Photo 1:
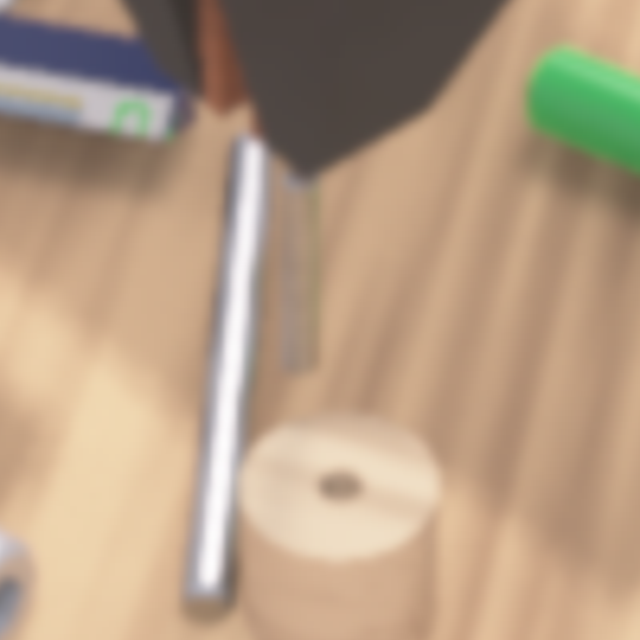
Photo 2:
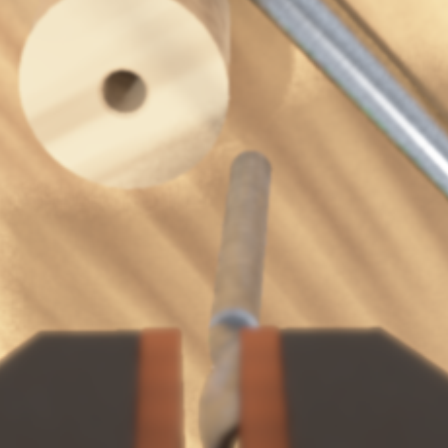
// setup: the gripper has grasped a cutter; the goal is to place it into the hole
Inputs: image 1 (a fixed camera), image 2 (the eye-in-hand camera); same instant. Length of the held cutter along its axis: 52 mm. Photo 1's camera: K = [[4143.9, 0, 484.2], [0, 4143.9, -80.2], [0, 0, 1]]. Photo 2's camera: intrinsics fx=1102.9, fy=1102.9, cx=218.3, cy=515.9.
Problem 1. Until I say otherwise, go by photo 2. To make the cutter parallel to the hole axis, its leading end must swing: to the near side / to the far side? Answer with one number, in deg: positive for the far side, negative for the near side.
-0.9
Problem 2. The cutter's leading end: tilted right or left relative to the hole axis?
right
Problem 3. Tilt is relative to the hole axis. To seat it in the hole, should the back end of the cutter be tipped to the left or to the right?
right
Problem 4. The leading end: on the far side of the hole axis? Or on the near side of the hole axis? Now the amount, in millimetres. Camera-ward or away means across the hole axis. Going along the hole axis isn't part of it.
4 mm to the far side
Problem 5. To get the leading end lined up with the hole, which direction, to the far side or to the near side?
near side
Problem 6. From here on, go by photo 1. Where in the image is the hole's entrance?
(339, 484)
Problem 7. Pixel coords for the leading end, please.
(300, 364)
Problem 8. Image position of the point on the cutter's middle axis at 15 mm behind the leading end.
(301, 243)
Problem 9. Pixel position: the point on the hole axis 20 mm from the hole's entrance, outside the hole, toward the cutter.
(337, 313)
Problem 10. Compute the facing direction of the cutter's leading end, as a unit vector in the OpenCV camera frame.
[-0.03, 0.75, 0.66]
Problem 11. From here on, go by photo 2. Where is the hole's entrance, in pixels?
(124, 93)
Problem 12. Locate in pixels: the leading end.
(251, 167)
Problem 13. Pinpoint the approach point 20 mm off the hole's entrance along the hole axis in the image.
(101, 223)
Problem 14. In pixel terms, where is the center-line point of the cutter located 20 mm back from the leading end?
(236, 304)
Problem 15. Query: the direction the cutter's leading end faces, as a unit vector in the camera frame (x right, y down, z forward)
[0.07, -0.70, 0.71]
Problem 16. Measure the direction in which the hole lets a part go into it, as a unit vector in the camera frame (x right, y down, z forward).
[0.02, -0.71, 0.70]
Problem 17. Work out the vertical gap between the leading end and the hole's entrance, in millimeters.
3
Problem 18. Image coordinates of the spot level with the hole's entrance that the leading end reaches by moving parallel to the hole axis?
(251, 147)
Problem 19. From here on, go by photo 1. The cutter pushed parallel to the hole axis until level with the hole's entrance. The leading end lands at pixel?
(301, 393)
